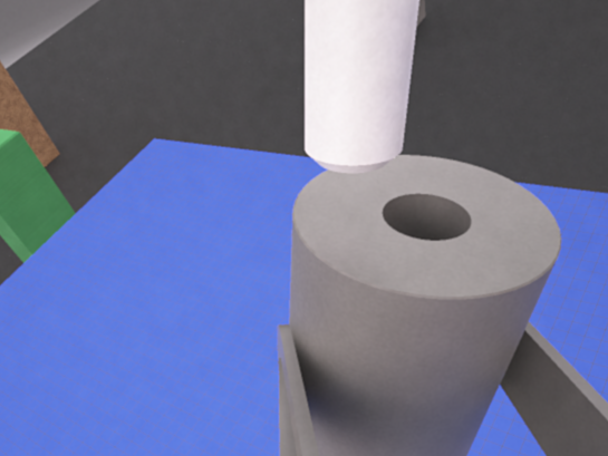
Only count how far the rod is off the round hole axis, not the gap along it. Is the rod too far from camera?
No
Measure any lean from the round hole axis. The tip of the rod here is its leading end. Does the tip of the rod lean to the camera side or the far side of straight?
It leans to the camera side, by 5°.
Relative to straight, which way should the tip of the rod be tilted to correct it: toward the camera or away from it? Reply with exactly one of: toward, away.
away
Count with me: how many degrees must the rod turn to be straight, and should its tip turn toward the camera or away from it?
5 degrees, away from the camera.
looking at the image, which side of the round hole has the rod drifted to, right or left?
left
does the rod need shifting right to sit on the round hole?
yes
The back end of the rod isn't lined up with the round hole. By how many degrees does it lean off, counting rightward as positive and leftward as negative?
-3°
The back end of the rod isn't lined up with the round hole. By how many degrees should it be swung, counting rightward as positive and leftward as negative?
+3°
